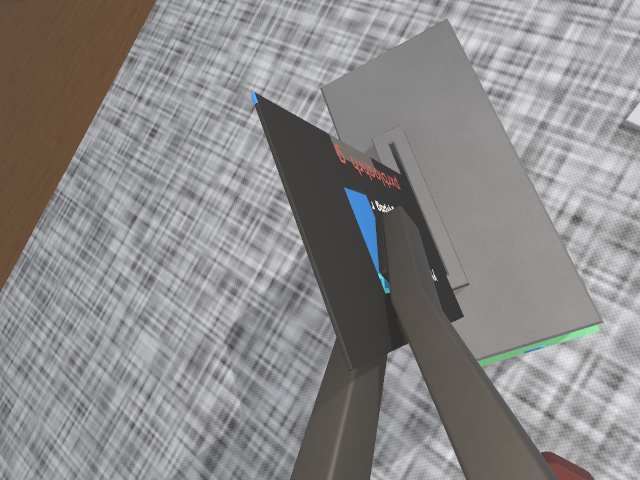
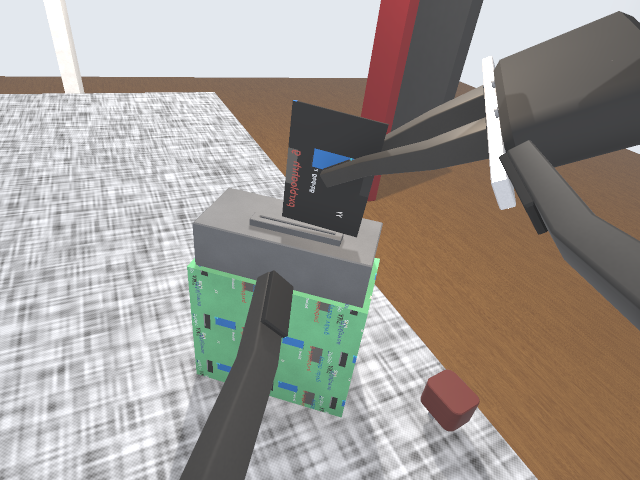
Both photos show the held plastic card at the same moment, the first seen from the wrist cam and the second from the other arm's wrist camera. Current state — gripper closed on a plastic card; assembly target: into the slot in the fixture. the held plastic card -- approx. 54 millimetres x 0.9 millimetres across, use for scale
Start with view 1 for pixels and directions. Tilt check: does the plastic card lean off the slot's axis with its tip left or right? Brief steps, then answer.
Tip at (430, 243)
50 mm back along its center line: (375, 233)
If it were straight, that would be at (402, 207)
The difference has a component of 28.1 px left
At about 4.03 px/mm, that's 28.1 / 4.03 = 7.0 mm
Its back end leans asin(7.0 / 50) = 8° that way, so its tip points right
=> right

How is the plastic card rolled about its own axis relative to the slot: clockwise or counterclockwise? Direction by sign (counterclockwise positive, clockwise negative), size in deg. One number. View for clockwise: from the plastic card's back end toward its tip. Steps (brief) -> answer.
Across its tip, its midline runs from (403, 179) to (461, 313)
Matched to the slot, that would run from (403, 179) to (460, 313)
So it's rolled about 1° counterclockwise
=> 1

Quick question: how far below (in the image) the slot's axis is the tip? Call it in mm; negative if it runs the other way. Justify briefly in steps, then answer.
Tip at (430, 243), slot at (416, 205)
Gap along the axis ≈ 2.9 mm
Pushed straight in, it lands at (432, 244)
Its miss has a component of 40.6 px down in the image
Scale that way ≈ 2.7 px/mm
Offset = 40.6 / 2.7 = 15.0 mm
=> 15.0

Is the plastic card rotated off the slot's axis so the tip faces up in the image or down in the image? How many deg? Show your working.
Tip at (430, 243)
50 mm back along its center line: (375, 233)
If it were straight, that would be at (402, 207)
The difference has a component of 22.9 px down in the image
At about 3.95 px/mm, that's 22.9 / 3.95 = 5.8 mm
Its back end leans asin(5.8 / 50) = 7° that way, so its tip points up in the image
=> up, 7°
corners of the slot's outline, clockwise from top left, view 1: (388, 145), (393, 143), (446, 272), (441, 274)
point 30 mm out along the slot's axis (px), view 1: (399, 180)
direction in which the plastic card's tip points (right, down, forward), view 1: [0.50, 0.06, 0.86]
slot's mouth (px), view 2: (296, 224)
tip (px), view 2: (319, 226)
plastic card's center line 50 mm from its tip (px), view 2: (330, 166)
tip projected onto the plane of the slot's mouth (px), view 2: (318, 230)
